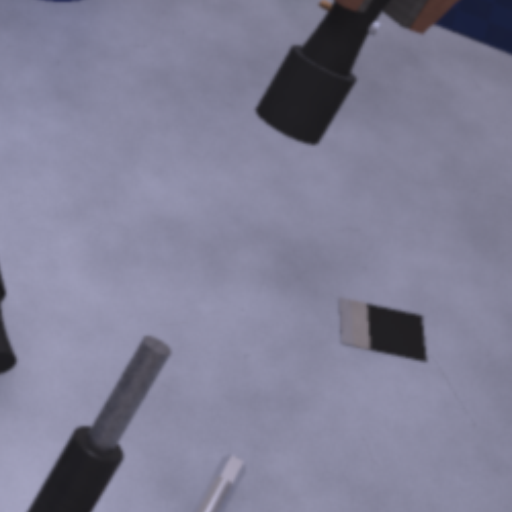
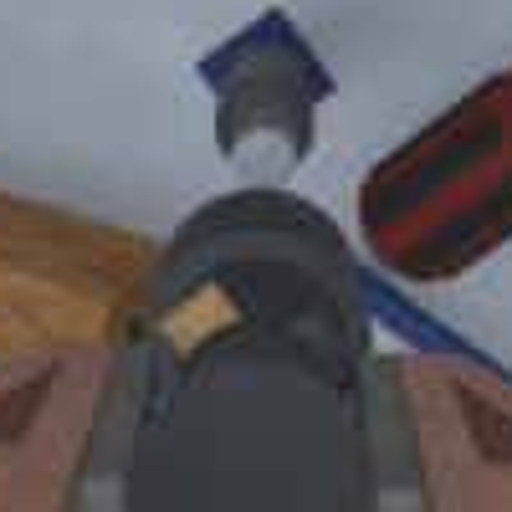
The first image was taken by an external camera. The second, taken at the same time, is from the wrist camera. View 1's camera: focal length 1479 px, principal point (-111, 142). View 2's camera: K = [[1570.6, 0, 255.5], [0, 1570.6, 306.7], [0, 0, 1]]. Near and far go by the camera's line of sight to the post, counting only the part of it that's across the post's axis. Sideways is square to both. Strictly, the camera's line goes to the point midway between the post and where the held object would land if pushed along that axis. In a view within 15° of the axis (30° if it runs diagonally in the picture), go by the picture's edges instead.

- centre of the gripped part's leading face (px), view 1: (286, 126)
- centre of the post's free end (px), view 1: (157, 345)
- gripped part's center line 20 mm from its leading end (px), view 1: (327, 57)
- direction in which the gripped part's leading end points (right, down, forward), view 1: [-0.40, 0.84, 0.36]
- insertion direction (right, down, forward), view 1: [-0.40, 0.84, 0.36]
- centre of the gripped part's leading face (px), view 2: (259, 286)
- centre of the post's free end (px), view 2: (263, 162)
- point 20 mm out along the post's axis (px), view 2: (262, 189)
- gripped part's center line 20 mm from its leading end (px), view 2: (256, 349)
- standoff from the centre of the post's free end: 68.9 mm
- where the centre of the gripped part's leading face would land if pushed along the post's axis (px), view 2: (264, 161)
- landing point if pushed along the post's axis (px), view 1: (157, 345)

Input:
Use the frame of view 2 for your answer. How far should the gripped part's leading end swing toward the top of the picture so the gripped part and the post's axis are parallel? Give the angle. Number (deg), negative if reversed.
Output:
0
